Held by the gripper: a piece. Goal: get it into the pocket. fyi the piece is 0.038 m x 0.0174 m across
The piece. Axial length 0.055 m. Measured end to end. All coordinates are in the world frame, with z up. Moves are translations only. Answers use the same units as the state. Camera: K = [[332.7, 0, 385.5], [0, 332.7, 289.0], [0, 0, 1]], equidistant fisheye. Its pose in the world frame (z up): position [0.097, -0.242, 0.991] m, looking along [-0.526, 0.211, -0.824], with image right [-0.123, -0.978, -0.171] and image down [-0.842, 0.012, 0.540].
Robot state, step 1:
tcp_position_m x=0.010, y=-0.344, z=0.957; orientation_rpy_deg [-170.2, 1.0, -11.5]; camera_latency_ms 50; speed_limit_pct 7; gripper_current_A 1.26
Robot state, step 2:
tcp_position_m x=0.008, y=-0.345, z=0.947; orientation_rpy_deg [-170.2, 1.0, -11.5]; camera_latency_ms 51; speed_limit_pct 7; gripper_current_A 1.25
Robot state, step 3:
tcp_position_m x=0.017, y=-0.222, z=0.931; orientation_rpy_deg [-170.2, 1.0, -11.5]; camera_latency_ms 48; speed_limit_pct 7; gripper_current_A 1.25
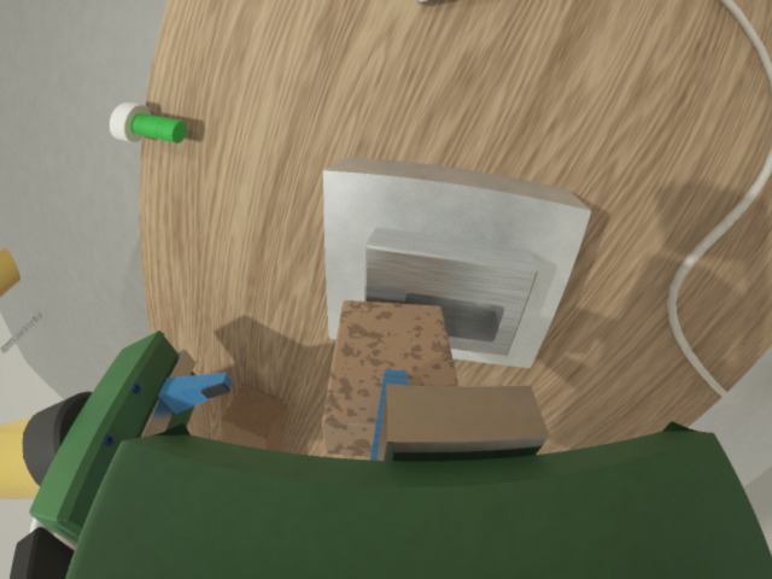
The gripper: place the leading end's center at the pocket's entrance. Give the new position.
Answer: x=0.014, y=-0.246, z=0.926
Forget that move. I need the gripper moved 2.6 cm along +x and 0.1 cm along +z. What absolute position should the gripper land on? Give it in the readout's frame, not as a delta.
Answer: x=0.043, y=-0.222, z=0.932
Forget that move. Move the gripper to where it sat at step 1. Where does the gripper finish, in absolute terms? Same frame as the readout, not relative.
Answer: x=0.010, y=-0.344, z=0.957
